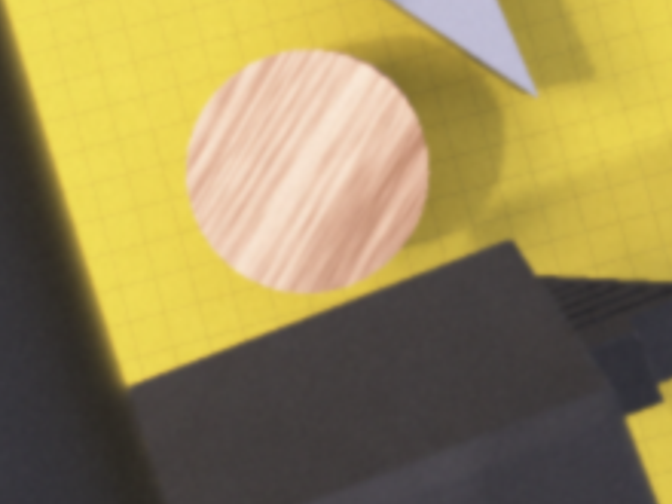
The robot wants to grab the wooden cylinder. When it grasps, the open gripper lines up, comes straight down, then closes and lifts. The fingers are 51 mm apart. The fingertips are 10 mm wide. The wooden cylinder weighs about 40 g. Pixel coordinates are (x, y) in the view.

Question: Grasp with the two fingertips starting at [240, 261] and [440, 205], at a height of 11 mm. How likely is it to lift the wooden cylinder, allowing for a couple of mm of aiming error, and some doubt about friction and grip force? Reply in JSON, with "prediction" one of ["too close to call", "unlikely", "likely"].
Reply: {"prediction": "too close to call"}
